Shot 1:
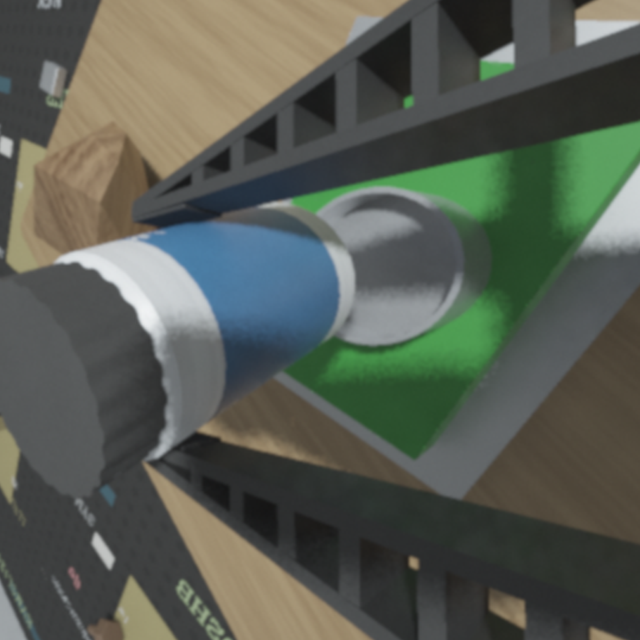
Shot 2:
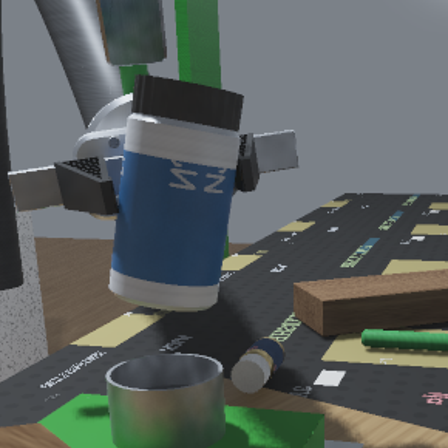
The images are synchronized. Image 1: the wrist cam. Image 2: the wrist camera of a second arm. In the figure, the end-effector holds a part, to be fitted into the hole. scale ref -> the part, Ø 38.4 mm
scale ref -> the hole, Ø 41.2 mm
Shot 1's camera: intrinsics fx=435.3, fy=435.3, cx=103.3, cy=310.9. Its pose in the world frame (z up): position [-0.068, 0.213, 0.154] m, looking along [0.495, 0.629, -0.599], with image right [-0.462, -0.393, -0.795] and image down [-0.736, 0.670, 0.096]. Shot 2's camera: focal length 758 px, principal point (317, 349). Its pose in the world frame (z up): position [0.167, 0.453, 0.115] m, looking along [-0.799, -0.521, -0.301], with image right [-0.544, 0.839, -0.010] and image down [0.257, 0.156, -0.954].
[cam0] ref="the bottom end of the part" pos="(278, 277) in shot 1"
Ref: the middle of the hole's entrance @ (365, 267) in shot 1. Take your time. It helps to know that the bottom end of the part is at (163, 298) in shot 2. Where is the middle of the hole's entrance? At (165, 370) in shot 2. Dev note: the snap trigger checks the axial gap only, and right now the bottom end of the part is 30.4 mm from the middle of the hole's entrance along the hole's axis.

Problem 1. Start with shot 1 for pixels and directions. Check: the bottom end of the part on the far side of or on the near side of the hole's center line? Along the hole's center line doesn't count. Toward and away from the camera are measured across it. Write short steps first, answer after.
Shot 1: leading end at (278, 277), hole at (365, 267)
Shot 2: leading end at (163, 298), hole at (165, 370)
Let g be the gap along the axis, d the offset away from shot 1's camera, and s the offset downward in shot 1
s ≈ 0.6 mm
In shot 1 it looks 19.4 mm out along the axis: 0.37 g + 0.93 d - 0.01 s = 19.4
In shot 2 it looks 26.1 mm out along the axis: 0.95 g - 0.32 d + 0.02 s = 26.1
Solving: g = 30.4 mm, d = 8.8 mm
=> Far side
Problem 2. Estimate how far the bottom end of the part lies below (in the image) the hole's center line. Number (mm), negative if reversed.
0.6
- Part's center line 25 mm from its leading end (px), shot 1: (219, 304)
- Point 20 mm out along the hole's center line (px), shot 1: (332, 270)
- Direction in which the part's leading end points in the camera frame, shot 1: [0.76, -0.29, 0.58]
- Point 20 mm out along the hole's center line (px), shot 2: (161, 320)
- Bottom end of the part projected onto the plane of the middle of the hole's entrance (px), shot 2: (168, 377)
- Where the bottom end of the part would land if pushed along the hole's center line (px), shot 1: (334, 272)
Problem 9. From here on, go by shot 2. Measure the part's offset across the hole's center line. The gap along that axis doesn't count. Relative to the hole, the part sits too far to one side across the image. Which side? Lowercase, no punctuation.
right
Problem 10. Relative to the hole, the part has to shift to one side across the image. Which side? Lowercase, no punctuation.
left
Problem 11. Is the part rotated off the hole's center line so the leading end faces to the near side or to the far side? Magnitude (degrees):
Near side, 1°
